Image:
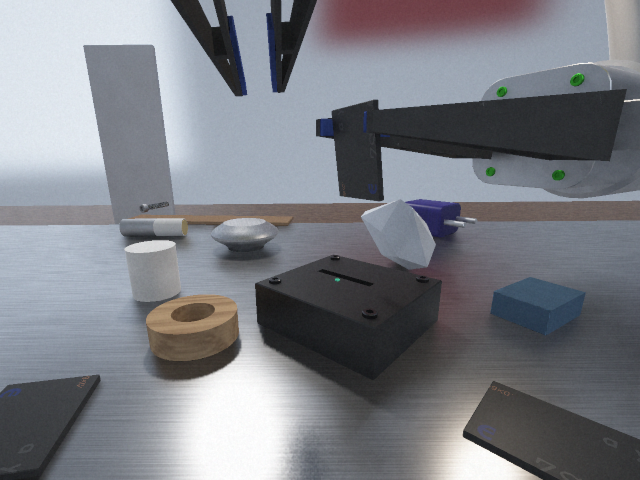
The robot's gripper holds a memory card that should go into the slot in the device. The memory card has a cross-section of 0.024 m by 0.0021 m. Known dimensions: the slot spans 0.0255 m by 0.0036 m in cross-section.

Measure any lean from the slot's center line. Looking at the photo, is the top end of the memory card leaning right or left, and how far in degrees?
Left, 6°

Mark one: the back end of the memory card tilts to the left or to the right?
left

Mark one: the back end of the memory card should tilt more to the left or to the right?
right

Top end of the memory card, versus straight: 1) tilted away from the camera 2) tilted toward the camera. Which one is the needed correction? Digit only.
1

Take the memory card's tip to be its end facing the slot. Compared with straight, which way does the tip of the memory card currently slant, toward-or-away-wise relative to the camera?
Away from the camera

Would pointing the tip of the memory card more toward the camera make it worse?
No

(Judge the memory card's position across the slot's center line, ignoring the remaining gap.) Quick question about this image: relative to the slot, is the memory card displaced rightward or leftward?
It's displaced rightward.

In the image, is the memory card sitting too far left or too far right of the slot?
Right

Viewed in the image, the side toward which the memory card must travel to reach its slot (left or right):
Left
